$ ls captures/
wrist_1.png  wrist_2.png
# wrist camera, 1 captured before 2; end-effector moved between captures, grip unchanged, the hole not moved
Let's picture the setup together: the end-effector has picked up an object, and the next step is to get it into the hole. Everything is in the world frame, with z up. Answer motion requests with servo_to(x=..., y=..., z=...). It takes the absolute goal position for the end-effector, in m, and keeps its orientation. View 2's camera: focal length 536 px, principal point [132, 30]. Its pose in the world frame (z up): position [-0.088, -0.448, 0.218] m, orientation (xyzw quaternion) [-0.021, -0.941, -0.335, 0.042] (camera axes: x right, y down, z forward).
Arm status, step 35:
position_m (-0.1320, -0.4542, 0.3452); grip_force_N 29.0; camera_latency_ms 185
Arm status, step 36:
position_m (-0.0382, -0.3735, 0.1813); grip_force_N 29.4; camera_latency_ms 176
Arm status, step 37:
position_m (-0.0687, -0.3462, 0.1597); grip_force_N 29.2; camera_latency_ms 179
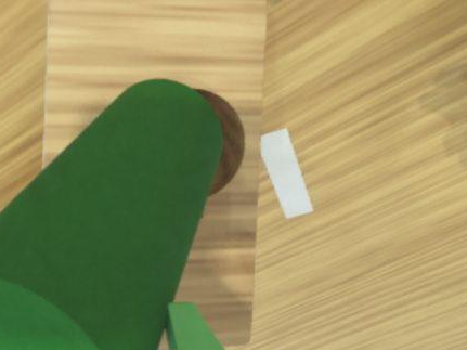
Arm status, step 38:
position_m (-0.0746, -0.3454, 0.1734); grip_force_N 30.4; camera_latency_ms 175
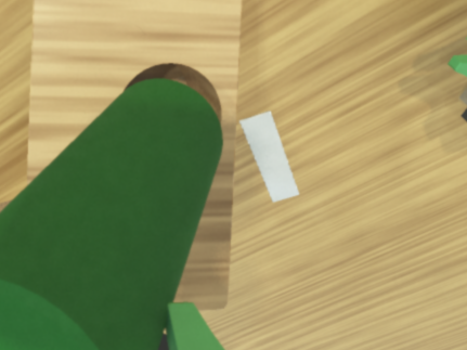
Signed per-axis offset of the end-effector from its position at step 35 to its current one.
(0.0574, 0.1088, -0.1718)
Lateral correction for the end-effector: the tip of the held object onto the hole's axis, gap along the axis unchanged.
servo_to(x=-0.0823, y=-0.3452, z=0.1728)
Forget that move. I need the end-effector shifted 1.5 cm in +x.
servo_to(x=-0.0596, y=-0.3454, z=0.1734)
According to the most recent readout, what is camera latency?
175 ms
